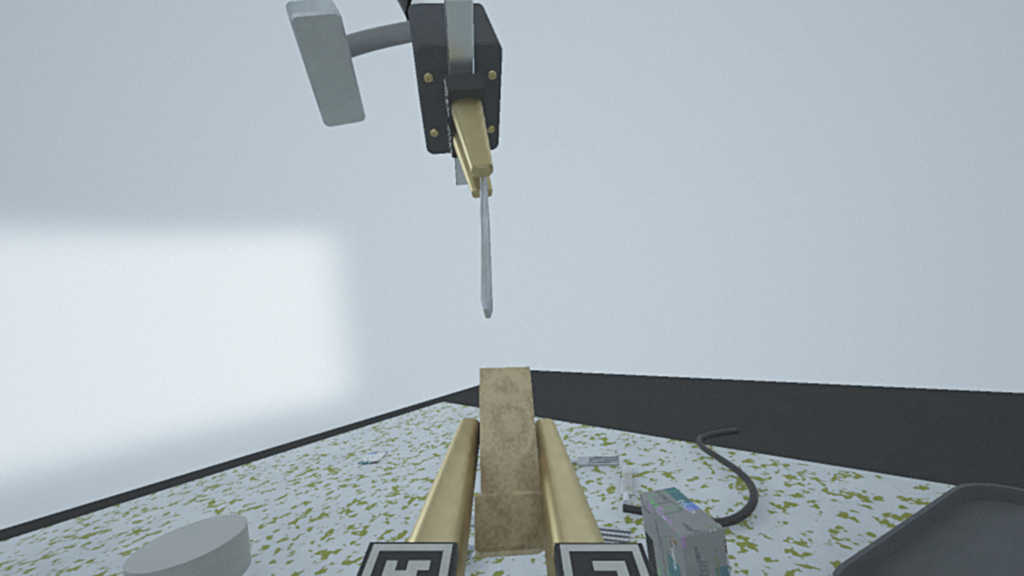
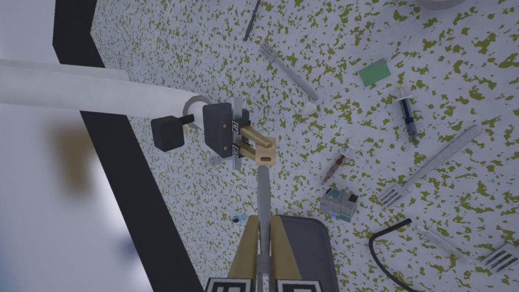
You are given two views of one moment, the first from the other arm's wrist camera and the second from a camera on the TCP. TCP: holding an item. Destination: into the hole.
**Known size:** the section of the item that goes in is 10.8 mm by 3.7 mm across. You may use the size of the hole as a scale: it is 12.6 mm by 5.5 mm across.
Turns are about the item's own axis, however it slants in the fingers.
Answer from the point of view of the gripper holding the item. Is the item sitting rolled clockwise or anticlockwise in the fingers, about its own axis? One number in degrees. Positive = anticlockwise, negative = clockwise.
-9
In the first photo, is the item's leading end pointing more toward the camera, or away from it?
Toward
